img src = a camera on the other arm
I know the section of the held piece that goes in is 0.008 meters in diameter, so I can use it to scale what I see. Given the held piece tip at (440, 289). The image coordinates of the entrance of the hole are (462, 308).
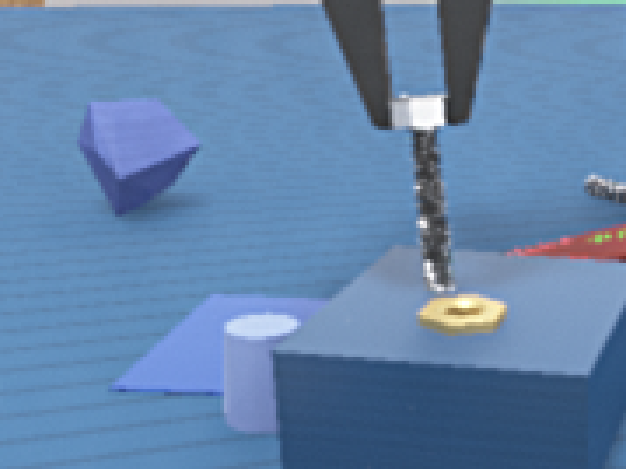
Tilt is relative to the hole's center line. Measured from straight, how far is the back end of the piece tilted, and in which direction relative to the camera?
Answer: 9°, away from the camera
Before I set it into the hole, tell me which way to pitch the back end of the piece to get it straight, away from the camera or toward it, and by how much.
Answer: Toward the camera by 9°
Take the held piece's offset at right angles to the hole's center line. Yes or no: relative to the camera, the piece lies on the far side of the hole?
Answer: Yes
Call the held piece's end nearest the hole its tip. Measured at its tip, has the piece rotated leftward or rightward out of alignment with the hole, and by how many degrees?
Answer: Rightward, 4°
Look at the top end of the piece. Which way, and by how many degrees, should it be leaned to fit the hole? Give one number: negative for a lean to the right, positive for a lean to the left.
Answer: -4°
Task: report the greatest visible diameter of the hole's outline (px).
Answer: 39 px
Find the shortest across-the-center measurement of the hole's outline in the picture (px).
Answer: 12 px
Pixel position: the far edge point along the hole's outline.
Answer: (462, 302)
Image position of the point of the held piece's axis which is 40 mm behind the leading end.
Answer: (422, 123)
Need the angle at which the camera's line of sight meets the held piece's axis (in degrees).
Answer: 82°
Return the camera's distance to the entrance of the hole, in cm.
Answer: 32.7 cm
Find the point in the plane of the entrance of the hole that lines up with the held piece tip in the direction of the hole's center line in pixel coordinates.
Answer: (440, 292)
